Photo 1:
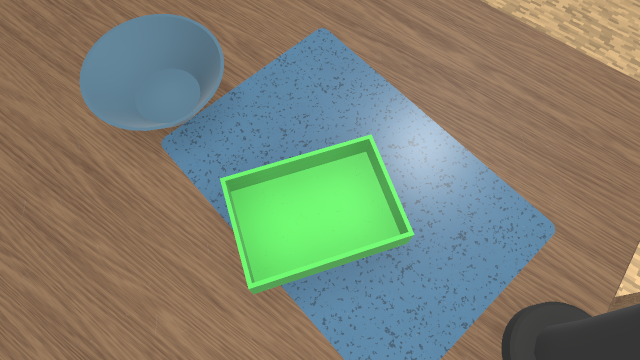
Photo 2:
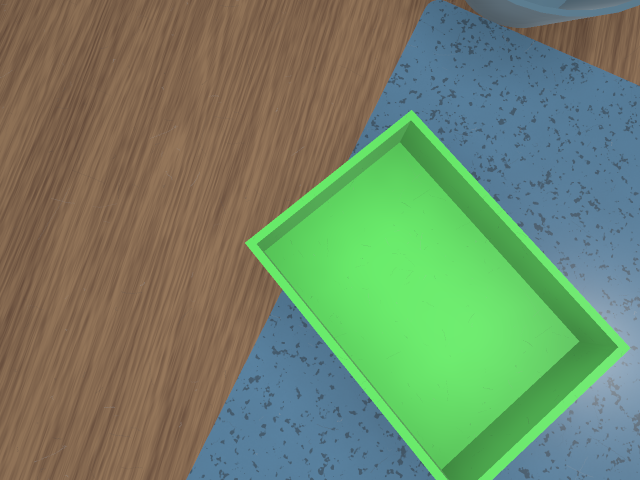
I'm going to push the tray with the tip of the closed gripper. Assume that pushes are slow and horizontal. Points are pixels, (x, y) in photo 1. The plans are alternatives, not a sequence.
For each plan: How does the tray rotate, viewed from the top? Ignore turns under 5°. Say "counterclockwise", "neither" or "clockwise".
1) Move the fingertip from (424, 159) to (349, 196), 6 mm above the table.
neither
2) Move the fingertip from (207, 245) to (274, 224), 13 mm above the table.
neither
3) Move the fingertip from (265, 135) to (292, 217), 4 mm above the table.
counterclockwise
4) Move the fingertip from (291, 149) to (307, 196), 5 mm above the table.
neither
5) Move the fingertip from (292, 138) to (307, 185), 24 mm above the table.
neither
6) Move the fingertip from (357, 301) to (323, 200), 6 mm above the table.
counterclockwise
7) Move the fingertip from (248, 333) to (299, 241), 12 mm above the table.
clockwise
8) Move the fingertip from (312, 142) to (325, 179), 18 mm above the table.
clockwise
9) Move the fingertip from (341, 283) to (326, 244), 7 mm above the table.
neither
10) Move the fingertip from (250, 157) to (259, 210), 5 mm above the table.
counterclockwise
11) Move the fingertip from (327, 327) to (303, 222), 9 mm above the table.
clockwise
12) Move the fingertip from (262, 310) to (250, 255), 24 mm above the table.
clockwise
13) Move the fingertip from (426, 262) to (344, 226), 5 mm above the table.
counterclockwise
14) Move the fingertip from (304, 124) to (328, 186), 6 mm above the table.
clockwise
